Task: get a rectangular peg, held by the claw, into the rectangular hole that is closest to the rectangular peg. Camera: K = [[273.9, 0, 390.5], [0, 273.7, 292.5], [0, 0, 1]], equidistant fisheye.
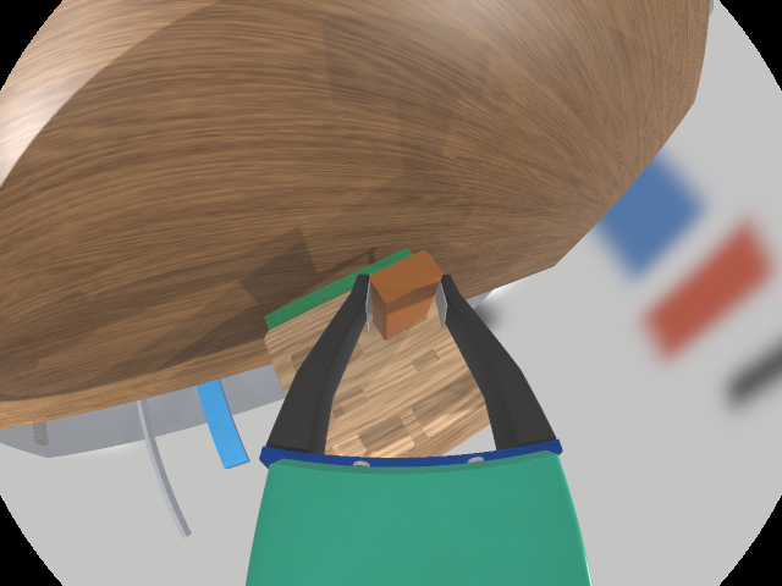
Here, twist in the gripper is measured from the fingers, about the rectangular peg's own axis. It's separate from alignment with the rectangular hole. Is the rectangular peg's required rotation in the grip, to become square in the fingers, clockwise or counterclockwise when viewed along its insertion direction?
Clockwise
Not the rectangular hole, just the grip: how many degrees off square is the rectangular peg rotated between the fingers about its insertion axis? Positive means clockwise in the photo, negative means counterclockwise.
-30.8°
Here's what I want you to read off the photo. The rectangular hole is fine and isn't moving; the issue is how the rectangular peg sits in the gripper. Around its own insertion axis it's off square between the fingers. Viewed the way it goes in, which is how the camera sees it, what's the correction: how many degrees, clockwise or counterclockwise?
30.8 degrees clockwise
